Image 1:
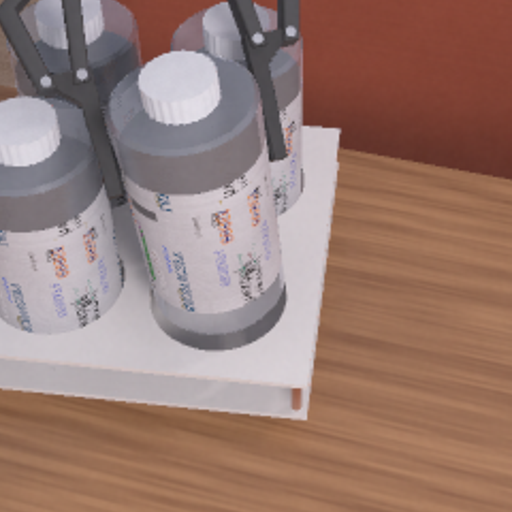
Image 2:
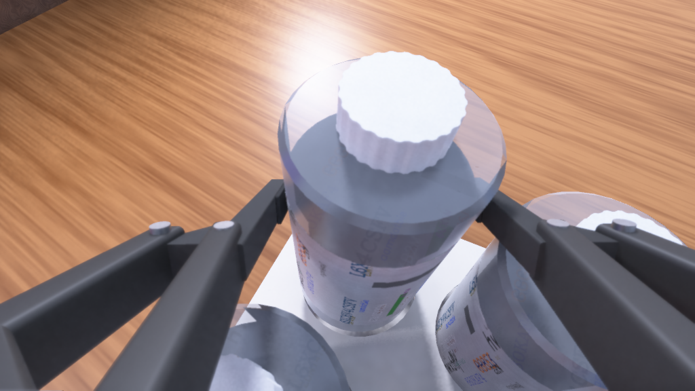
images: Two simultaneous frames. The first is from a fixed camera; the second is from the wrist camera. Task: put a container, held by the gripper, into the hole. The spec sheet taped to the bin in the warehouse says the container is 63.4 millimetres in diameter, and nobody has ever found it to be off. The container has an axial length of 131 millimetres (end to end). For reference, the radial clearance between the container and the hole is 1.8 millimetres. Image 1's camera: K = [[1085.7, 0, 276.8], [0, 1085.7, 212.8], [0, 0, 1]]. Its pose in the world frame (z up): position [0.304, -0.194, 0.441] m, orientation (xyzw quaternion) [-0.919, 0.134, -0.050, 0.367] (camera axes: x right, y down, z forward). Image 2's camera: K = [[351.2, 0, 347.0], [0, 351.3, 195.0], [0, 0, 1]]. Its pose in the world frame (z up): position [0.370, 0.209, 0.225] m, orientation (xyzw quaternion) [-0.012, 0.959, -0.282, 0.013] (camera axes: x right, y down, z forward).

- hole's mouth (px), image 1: (218, 295)
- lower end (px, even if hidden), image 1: (219, 284)
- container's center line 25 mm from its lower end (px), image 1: (212, 250)
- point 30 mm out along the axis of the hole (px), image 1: (215, 254)
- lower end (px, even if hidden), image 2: (356, 273)
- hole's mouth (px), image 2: (358, 275)
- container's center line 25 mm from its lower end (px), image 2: (360, 256)
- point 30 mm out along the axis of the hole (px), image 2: (359, 254)
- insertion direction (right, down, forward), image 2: [0.02, 0.54, 0.84]
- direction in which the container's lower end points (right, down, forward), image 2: [-0.06, 0.52, 0.85]
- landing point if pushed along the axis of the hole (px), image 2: (356, 277)
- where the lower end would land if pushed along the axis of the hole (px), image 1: (220, 293)

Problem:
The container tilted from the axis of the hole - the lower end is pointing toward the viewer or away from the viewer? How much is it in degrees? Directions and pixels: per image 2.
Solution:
away, 1°

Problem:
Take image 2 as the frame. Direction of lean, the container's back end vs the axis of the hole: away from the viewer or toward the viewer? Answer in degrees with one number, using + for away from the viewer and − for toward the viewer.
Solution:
-1

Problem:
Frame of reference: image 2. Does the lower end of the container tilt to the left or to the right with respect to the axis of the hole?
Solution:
left

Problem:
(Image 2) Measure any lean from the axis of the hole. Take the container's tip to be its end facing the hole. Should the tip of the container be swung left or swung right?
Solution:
It should be swung right.
